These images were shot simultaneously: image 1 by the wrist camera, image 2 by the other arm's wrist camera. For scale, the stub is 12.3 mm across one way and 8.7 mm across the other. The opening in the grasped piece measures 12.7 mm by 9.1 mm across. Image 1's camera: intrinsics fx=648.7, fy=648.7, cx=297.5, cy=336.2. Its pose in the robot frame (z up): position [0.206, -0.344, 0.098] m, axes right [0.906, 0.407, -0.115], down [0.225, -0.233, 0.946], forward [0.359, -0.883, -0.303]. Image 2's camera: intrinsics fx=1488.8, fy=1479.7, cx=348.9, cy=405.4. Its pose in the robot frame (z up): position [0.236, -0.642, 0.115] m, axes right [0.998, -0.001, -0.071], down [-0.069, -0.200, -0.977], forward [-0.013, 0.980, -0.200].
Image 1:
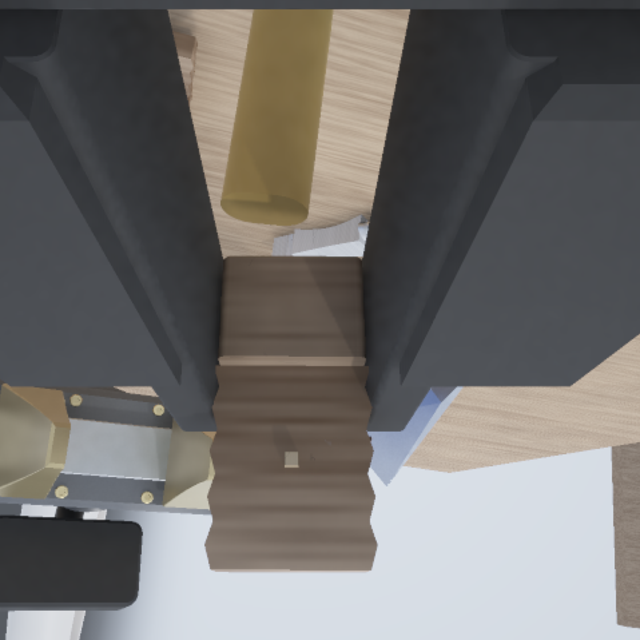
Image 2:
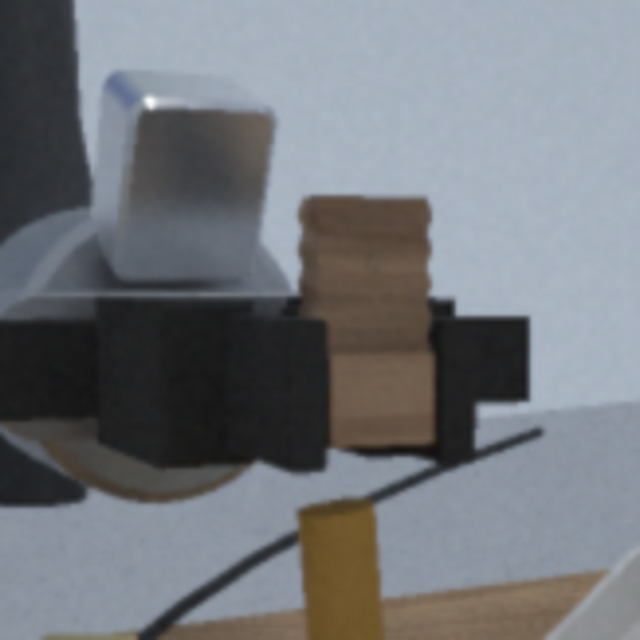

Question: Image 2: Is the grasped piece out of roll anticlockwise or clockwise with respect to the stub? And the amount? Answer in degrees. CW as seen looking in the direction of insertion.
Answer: 0°
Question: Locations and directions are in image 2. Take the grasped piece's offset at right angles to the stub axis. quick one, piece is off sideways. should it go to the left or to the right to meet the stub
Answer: to the left
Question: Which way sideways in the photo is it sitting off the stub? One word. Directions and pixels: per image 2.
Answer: right
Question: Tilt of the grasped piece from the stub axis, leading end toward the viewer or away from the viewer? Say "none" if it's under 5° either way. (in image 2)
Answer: toward
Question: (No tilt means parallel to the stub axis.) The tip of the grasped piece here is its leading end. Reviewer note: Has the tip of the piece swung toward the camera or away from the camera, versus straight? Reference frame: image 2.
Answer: The tip has swung 6° toward the camera.
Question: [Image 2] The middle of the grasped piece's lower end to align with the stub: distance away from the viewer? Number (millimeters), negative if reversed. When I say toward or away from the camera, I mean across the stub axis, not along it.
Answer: -1.4
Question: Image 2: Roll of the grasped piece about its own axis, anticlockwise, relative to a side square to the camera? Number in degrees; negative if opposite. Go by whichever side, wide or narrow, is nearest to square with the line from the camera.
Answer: 25
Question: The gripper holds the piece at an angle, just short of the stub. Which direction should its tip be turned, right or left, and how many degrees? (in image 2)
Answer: Right, 4 degrees
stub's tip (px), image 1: [264, 209]
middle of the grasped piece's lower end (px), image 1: [293, 280]
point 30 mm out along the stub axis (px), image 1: [233, 422]
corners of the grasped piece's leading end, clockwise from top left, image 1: [222, 254], [362, 255], [353, 302], [232, 301]
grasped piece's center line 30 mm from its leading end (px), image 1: [291, 507]
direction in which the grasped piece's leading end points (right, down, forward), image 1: [0.00, -0.93, 0.37]
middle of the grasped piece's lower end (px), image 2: [364, 441]
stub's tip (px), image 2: [336, 507]
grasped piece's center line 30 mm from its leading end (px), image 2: [364, 244]
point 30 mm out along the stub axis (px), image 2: [321, 314]
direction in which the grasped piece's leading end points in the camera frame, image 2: [0.00, 1.00, 0.09]
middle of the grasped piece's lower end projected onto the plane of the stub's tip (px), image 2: [368, 502]
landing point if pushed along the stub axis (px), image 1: [301, 216]
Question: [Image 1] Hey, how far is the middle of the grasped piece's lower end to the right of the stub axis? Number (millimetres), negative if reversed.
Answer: 5.2
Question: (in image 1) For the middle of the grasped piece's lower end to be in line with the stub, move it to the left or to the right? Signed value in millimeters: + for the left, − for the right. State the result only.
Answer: 5.2
